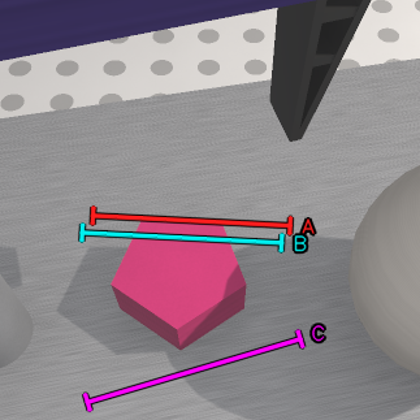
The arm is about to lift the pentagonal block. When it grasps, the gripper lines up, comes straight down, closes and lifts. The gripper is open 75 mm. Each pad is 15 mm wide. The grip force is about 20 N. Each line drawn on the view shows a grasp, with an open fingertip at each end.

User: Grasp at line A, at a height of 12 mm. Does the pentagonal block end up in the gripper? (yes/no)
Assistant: yes
